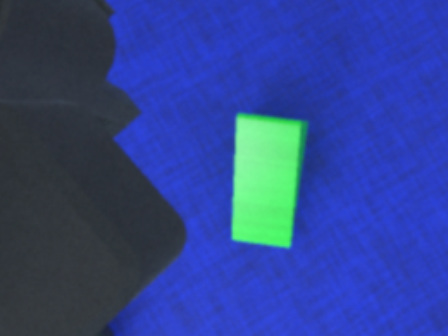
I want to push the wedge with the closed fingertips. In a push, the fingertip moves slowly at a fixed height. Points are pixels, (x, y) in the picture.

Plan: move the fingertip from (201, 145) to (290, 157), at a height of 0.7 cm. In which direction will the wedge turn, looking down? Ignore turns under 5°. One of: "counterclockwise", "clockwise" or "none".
clockwise
